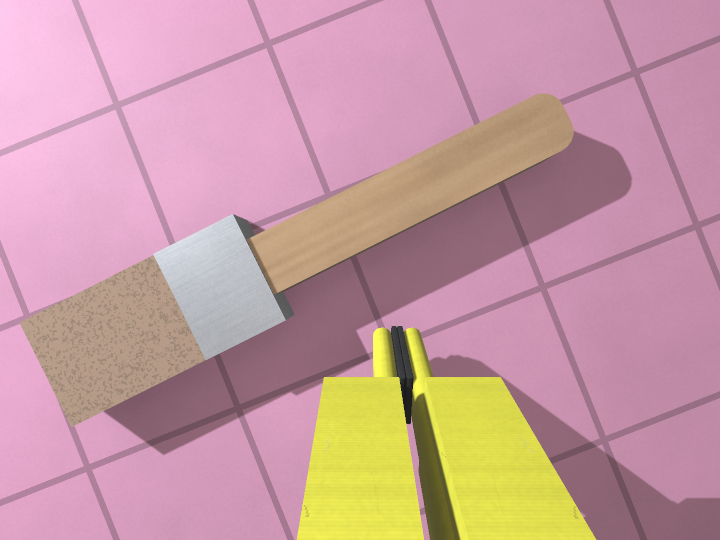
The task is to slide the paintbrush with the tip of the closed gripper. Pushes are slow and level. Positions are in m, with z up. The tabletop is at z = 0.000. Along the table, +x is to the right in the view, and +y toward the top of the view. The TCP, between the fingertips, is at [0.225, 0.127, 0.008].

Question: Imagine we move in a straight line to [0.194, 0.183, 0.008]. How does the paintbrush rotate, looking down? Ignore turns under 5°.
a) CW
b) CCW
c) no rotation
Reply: b

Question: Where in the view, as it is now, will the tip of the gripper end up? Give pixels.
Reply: [295, 161]

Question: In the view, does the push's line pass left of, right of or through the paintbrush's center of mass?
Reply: Right of it
